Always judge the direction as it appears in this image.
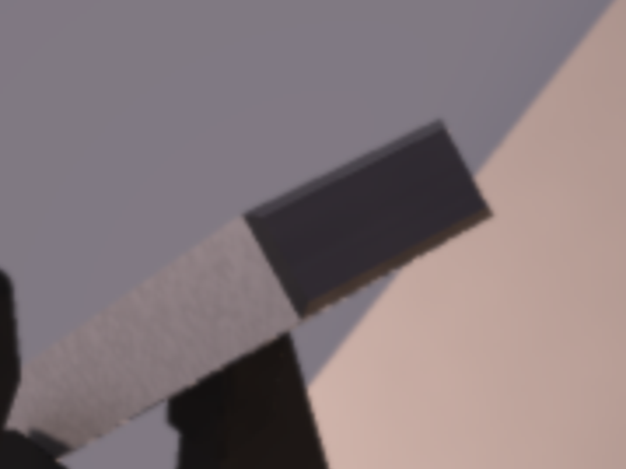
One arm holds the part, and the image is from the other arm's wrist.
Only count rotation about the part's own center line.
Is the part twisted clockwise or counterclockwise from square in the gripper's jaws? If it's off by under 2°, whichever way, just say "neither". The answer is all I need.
Clockwise
